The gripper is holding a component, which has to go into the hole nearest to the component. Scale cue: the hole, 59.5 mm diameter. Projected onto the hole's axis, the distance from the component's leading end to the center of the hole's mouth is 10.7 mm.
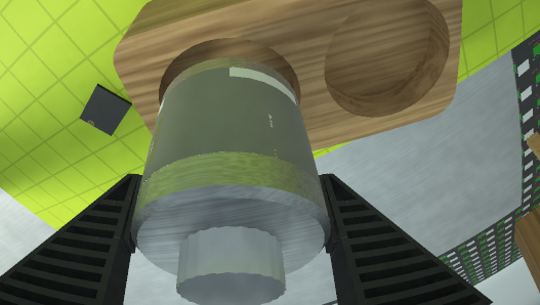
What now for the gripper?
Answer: It's lined up and straight, so push it straight in.
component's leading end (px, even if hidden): x=229, y=115
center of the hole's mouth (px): x=229, y=102
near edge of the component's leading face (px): x=230, y=59
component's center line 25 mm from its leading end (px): x=230, y=162
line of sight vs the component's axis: 39°
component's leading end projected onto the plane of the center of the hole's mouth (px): x=229, y=98
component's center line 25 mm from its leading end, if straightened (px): x=229, y=162
